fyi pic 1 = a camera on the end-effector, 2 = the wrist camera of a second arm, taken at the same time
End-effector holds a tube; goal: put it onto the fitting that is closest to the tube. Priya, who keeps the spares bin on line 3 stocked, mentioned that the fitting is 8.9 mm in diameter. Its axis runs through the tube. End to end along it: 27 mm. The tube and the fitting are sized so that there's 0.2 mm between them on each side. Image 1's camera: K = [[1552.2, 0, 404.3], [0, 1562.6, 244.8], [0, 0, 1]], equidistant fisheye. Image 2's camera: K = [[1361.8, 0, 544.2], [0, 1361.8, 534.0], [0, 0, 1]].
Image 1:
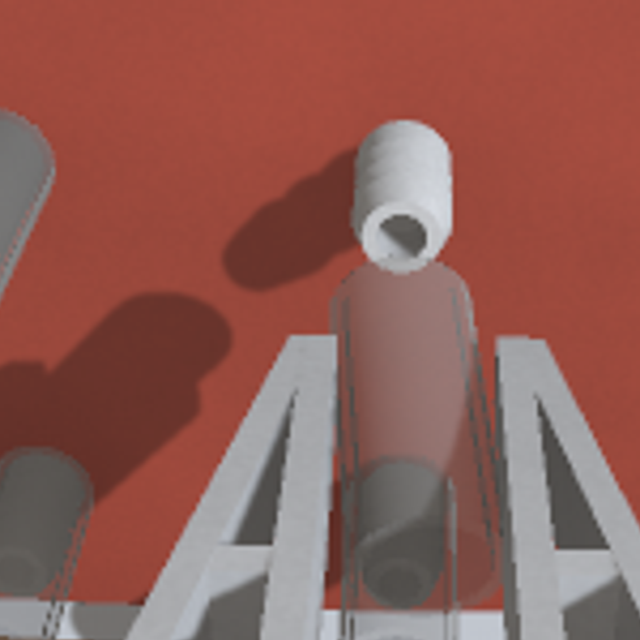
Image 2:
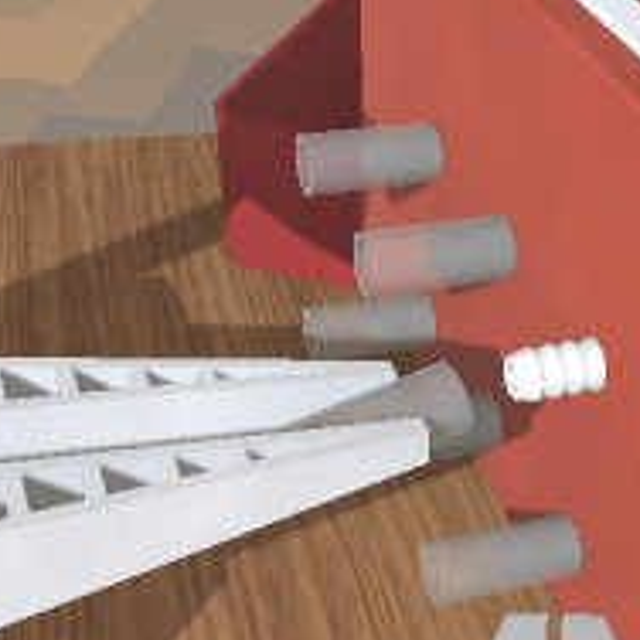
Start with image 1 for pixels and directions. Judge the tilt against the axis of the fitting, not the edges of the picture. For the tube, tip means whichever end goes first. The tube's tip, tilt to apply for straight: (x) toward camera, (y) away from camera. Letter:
y
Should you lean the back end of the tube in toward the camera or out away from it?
toward
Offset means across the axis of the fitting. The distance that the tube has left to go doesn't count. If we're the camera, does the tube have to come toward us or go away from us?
toward us
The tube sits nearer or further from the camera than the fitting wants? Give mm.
Further, 1.5 mm.
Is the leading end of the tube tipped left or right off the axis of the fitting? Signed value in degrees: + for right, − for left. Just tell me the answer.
-5
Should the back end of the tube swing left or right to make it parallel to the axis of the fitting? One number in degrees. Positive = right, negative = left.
-5
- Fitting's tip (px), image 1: x=401, y=237
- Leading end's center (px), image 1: x=400, y=306
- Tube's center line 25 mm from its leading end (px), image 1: x=426, y=548
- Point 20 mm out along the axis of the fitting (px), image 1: x=397, y=366
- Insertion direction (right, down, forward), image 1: [0.01, -0.48, 0.88]
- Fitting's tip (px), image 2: x=511, y=377
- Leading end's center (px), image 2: x=458, y=394
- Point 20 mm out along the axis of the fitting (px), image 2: x=390, y=398
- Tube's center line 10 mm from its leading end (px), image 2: x=400, y=418
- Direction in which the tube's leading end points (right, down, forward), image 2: [0.88, -0.40, 0.27]
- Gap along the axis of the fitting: 8.9 mm
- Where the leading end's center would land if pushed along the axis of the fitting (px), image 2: x=511, y=385
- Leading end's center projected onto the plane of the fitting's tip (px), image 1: x=401, y=253
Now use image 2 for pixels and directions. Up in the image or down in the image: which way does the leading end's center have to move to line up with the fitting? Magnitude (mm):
Up, 1.2 mm
